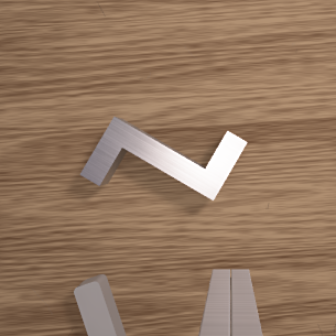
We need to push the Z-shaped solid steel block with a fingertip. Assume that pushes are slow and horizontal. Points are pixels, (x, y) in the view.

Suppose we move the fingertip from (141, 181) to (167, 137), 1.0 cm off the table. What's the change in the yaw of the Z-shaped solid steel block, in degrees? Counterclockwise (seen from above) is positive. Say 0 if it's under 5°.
-17
